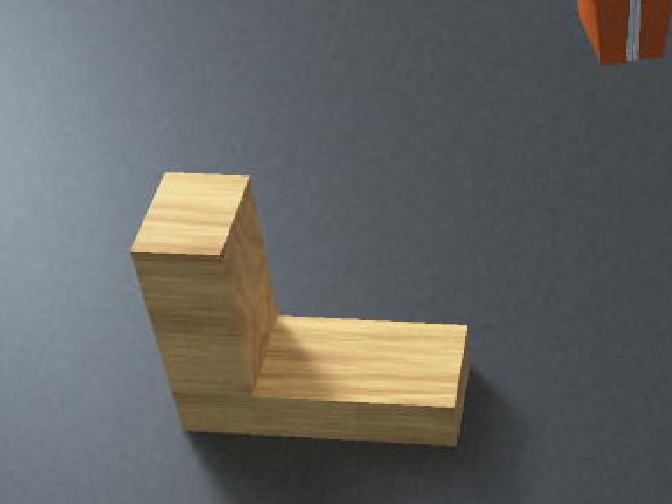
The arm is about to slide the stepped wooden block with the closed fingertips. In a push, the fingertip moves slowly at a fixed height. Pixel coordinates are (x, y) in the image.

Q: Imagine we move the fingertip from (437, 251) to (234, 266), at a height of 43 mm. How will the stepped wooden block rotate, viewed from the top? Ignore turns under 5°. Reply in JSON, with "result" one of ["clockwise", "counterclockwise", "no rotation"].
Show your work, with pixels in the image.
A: In the image, it goes mostly left.
The center of mass is at (272, 335). Projected to the push's height, it's at (261, 282).
The push's line passes above the center of mass.
Pushing left, above the center of mass, turns it counterclockwise.
Answer: {"result": "counterclockwise"}
